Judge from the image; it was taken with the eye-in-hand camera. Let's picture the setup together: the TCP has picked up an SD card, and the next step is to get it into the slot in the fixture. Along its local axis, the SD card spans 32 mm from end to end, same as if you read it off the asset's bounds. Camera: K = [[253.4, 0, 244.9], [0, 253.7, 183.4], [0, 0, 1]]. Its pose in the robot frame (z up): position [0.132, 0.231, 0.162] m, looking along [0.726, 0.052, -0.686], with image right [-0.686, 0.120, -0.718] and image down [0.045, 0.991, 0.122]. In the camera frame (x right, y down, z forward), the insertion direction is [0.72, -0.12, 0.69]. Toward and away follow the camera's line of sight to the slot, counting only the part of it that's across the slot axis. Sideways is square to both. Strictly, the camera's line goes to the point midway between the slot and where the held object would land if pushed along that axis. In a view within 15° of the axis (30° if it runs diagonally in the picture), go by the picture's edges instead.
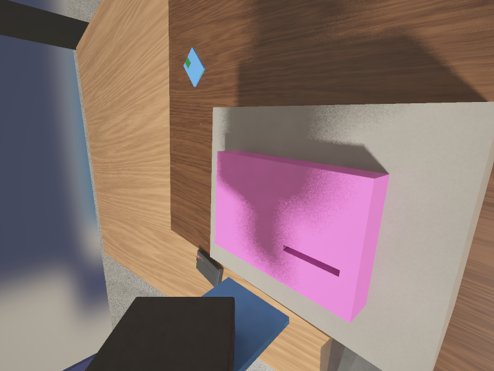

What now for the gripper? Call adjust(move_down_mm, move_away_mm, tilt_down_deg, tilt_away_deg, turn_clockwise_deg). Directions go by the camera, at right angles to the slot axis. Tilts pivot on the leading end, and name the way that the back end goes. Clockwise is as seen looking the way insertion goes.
adjust(-1.4, 1.5, -7, -8, 2)

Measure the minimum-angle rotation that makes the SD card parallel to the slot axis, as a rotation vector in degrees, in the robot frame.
[11, -3, 0]

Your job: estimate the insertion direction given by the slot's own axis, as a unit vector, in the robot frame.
[0.00, 0.00, -1.00]

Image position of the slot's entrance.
(308, 259)

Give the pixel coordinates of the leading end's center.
(256, 297)

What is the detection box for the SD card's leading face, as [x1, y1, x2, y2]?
[229, 276, 289, 322]

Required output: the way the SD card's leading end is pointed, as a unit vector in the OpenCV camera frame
[0.71, -0.31, 0.63]

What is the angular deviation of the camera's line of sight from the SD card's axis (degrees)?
62°

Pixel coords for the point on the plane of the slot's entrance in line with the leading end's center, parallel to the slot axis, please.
(313, 261)
